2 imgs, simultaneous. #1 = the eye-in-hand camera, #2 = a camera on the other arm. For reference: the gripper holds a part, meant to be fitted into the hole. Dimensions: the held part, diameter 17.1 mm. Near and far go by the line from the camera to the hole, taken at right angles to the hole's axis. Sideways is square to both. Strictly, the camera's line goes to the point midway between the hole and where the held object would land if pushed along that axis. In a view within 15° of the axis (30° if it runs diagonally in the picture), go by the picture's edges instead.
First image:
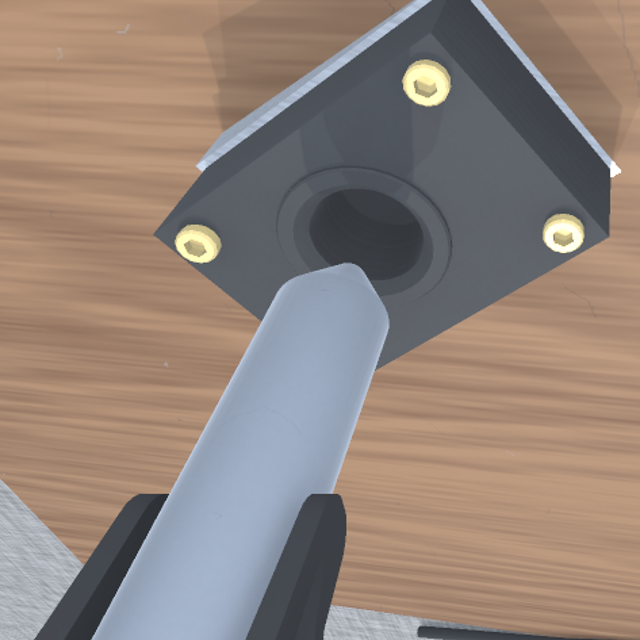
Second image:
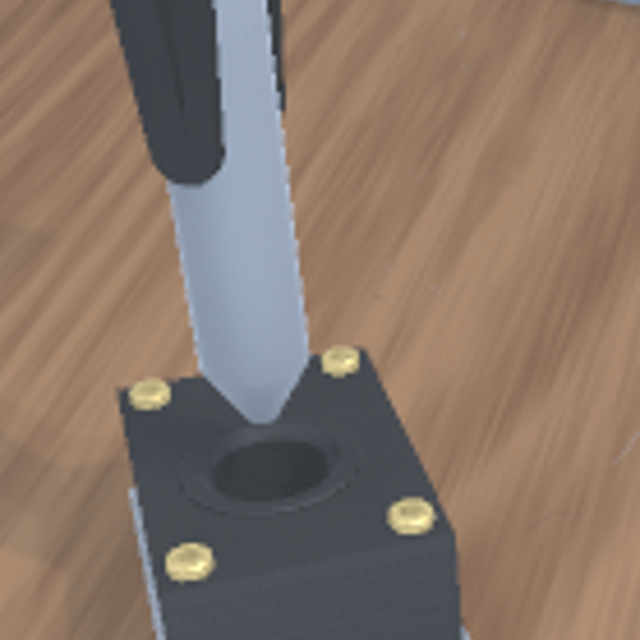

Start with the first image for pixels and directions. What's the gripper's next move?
It's lined up and straight, so push it straight in.
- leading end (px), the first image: x=350, y=274
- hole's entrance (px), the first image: x=363, y=243
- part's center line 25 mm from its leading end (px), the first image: x=300, y=388
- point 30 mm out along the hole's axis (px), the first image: x=308, y=370
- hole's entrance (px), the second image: x=269, y=460
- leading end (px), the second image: x=262, y=415
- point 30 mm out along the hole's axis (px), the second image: x=245, y=295
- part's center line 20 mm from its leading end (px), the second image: x=246, y=303
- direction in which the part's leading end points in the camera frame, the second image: [0.01, 0.84, 0.55]
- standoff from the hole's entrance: 8.5 mm
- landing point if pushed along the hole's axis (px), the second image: x=269, y=460
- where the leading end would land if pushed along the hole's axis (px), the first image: x=363, y=243

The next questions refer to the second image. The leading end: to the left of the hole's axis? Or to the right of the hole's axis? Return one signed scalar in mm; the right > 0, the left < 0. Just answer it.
0.0
